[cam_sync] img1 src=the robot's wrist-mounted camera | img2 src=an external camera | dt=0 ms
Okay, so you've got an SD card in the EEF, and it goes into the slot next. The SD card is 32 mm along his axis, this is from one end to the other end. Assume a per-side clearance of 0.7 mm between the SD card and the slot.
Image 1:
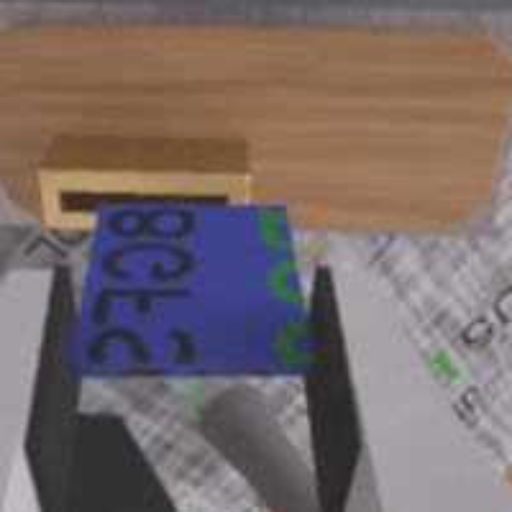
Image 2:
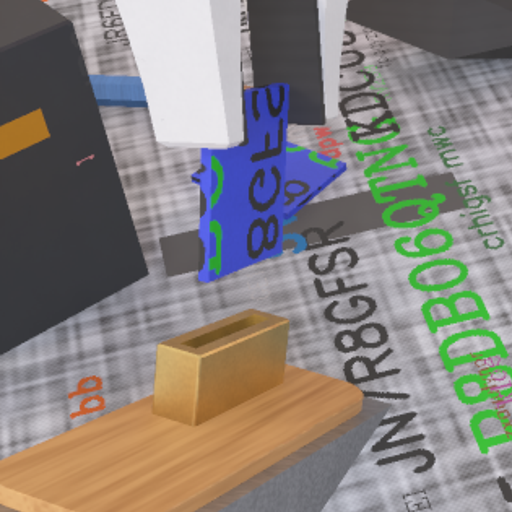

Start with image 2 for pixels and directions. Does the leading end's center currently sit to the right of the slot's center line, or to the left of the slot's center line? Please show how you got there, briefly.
Leading end at (241, 266), slot at (226, 330)
Gap along the axis ≈ 16.1 mm
Pushed straight in, it lands at (234, 349)
Its miss has a component of 9.0 px to the right
Scale that way ≈ 5.42 px/mm
Offset = 9.0 / 5.42 = 1.7 mm
Answer: right
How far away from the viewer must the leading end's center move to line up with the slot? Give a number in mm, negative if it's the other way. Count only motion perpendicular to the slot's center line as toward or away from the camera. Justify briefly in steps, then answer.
Image 2: leading end at (241, 266), slot at (226, 330)
Image 1: leading end at (192, 211), slot at (143, 203)
Let g be the gap along the axis, d the offset away from image 2's camera, and s the offset to the right in image 2
s ≈ 1.7 mm
In image 2 it looks 11.8 mm out along the axis: 0.95 g + 0.32 d = 11.8
In image 1 it looks 6.4 mm across the axis (right is positive): -0.7 d - 0.71 s = 6.4
Solving: g = 16.1 mm, d = -10.9 mm
Answer: 10.9
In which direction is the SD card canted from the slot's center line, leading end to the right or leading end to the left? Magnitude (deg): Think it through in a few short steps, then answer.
Leading end at (241, 266)
30 mm back along its center line: (247, 101)
If it were straight, that would be at (257, 101)
The difference has a component of 9.9 px to the left
At about 5.88 px/mm, that's 9.9 / 5.88 = 1.7 mm
Its tail end leans asin(1.7 / 30) = 3° that way, so its leading end points to the right
Answer: 3° right
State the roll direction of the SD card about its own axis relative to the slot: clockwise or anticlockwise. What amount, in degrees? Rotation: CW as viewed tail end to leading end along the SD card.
0°
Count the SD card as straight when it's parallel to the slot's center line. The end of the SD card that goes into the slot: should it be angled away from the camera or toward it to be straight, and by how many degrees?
Toward the camera, 2°
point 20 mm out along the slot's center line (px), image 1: (128, 272)
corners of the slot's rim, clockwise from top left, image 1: (58, 190), (228, 195), (227, 217), (60, 212)
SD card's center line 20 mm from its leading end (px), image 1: (192, 300)
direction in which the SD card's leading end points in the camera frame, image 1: [-0.01, -0.65, 0.76]
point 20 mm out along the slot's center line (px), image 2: (236, 230)
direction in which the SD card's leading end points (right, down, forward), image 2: [-0.10, 0.94, 0.33]
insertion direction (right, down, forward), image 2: [-0.15, 0.94, 0.30]
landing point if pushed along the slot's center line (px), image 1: (198, 160)
